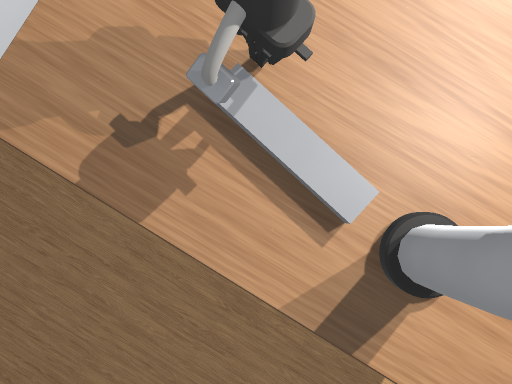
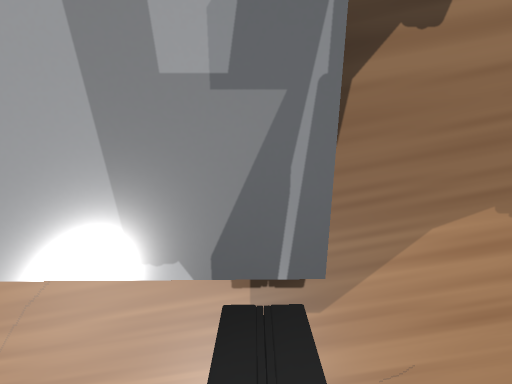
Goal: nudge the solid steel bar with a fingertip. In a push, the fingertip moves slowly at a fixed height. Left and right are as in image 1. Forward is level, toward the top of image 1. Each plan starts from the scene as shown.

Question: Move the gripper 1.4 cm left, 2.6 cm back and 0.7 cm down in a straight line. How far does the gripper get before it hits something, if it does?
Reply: About 1.9 cm

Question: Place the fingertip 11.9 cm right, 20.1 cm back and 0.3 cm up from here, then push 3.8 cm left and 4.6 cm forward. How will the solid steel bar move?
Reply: It slides along with almost no turn.

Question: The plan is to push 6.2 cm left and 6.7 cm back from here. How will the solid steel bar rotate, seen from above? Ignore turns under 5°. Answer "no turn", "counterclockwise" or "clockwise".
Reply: counterclockwise
